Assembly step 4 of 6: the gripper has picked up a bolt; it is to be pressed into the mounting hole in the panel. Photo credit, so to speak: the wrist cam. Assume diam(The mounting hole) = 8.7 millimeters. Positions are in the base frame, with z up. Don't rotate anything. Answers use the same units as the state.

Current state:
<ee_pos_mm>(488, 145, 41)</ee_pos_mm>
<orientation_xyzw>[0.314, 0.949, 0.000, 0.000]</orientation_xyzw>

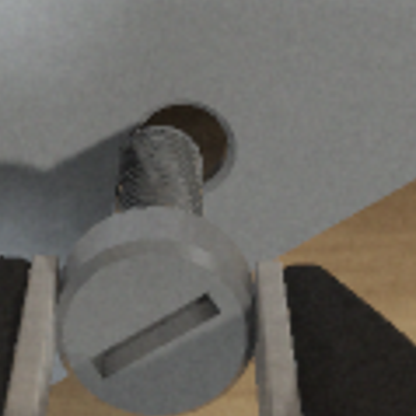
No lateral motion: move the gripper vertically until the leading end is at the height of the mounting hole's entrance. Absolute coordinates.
(488, 145, 39)
